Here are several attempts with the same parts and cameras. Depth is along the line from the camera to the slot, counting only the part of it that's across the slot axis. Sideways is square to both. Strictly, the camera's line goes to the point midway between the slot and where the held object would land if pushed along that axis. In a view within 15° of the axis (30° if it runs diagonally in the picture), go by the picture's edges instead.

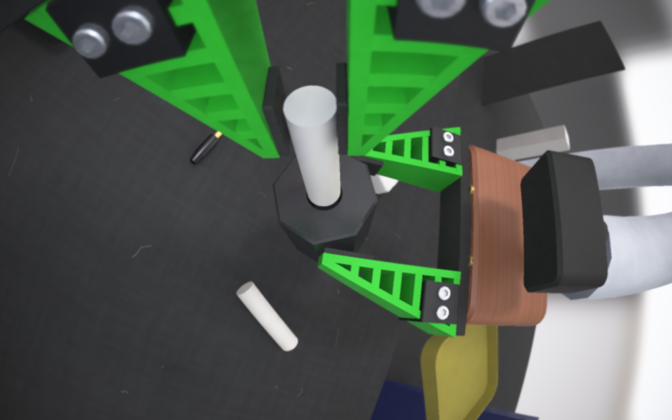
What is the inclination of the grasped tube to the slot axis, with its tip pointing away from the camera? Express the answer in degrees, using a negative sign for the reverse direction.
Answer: 0
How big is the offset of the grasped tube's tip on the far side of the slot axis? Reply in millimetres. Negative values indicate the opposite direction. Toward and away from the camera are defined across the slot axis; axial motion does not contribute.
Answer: 0
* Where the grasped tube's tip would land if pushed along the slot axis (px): (324, 193)

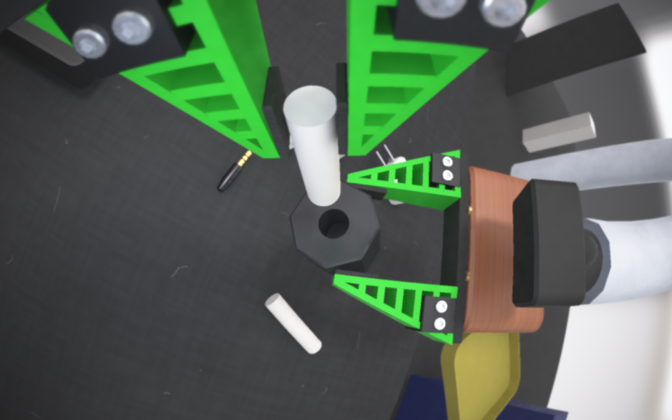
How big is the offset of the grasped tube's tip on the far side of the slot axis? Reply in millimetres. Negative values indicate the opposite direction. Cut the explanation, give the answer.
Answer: +5
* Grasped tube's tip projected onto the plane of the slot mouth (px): (333, 211)

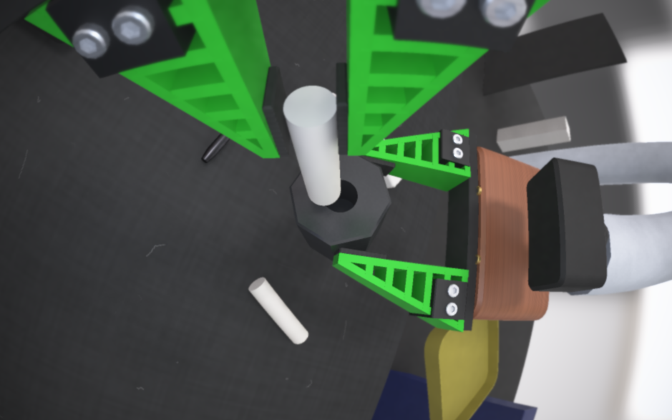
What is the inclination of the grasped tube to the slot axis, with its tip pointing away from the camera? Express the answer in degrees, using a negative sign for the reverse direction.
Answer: -2
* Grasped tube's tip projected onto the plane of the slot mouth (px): (325, 196)

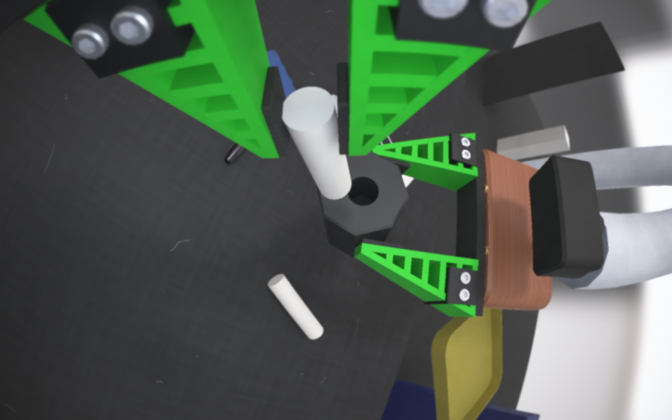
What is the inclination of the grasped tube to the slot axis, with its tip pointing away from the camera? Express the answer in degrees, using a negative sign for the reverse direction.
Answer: +4
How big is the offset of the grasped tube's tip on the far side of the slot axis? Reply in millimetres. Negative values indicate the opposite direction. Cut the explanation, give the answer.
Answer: -5
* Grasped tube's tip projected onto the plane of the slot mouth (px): (336, 200)

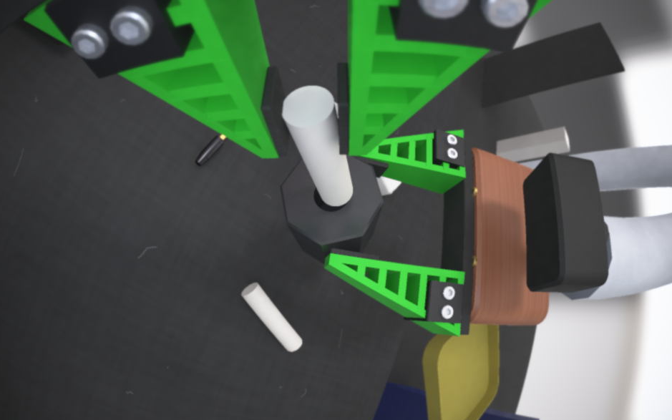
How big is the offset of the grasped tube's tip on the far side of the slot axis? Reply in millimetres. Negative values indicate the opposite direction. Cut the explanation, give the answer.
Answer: -1
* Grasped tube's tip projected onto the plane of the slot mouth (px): (336, 195)

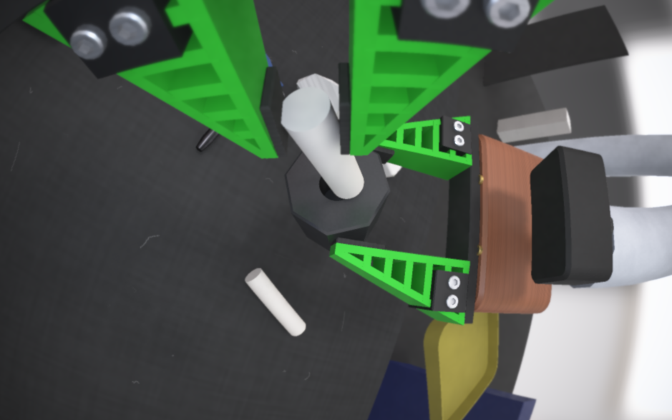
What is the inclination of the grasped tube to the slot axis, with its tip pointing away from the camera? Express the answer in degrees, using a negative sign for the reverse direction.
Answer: 0
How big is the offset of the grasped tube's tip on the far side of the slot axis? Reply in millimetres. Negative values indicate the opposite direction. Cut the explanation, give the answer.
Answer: -1
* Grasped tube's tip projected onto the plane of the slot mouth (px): (347, 185)

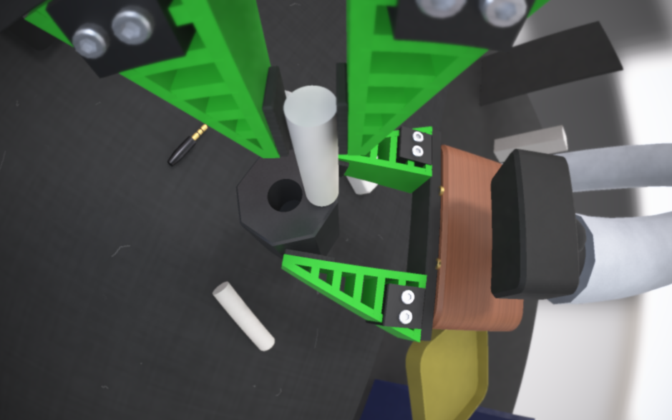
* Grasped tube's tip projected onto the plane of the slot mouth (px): (322, 192)
